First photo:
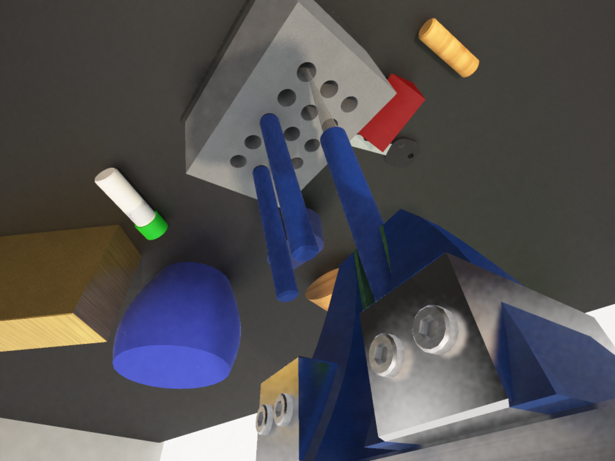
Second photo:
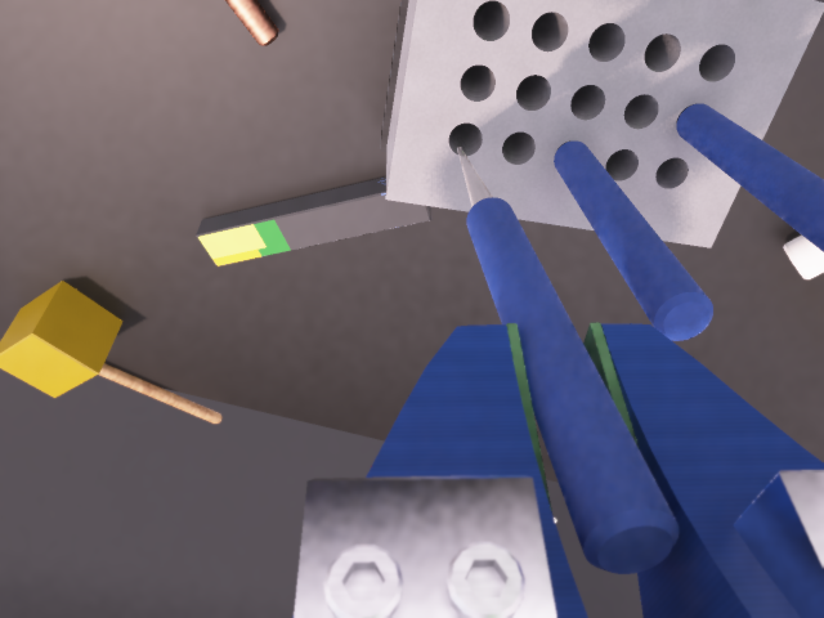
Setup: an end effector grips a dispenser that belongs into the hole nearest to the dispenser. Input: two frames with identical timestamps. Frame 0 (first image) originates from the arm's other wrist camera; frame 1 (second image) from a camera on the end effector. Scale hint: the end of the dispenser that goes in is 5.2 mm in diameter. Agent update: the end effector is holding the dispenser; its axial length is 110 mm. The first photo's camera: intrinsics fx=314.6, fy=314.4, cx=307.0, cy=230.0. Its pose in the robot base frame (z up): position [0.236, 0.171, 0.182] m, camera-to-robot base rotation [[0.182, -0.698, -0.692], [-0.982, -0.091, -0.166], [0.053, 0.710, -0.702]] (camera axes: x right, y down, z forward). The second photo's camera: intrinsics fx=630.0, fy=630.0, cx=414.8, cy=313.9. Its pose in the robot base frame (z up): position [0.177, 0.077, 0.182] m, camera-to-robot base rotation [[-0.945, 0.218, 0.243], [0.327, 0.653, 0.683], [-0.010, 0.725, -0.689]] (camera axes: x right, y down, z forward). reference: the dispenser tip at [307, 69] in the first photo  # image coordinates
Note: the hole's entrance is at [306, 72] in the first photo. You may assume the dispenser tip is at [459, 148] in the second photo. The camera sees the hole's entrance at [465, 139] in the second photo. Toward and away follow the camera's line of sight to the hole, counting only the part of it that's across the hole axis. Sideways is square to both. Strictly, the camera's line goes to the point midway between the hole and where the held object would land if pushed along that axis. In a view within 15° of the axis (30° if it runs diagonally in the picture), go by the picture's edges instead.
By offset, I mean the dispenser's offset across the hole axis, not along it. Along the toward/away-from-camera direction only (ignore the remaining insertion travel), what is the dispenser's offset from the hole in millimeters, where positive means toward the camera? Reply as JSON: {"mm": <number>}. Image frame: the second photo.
{"mm": -0.8}

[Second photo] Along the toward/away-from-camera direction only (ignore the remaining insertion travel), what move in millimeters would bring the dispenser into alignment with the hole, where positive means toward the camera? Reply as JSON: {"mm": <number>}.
{"mm": 0.8}

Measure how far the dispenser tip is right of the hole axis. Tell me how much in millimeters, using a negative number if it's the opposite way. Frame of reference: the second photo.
-2.0

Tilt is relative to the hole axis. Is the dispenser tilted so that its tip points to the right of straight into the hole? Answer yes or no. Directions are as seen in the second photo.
no

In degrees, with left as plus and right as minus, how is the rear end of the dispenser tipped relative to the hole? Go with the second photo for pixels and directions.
-3°

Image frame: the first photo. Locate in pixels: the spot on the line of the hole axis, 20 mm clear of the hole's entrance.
[319, 100]

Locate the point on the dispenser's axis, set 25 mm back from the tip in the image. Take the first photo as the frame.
[322, 109]

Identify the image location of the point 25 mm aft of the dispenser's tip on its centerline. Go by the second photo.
[476, 188]

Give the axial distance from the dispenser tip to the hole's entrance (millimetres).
2.3

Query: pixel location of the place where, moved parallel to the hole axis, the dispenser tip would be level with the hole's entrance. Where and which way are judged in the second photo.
[458, 145]

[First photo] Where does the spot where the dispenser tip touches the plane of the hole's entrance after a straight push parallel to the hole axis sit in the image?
[305, 67]

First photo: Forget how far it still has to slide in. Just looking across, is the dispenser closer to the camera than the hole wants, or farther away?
closer

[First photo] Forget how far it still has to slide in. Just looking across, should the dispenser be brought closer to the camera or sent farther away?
farther away

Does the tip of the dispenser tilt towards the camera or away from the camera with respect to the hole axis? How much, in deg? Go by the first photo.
2 degrees towards

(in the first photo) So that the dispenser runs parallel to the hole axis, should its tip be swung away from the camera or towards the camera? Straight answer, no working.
Away
